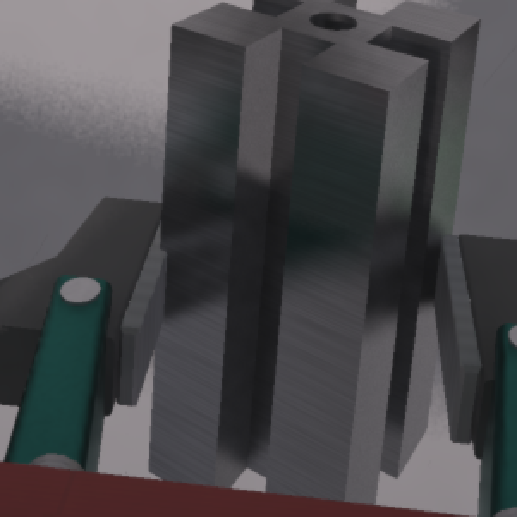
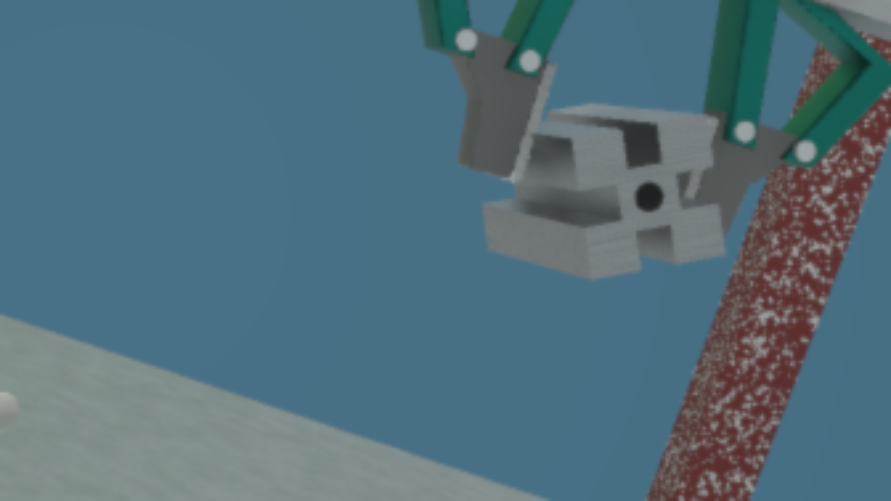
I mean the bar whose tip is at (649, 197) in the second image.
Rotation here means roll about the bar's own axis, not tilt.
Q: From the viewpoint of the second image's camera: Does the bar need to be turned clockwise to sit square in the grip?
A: Yes
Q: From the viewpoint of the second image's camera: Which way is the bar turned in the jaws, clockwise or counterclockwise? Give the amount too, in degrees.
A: Counterclockwise, 27 deg
